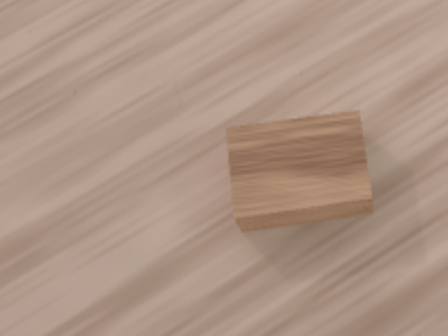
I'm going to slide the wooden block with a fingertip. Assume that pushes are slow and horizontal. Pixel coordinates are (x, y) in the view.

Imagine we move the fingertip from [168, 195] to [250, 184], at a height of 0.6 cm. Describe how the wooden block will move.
It slides along with almost no turn.
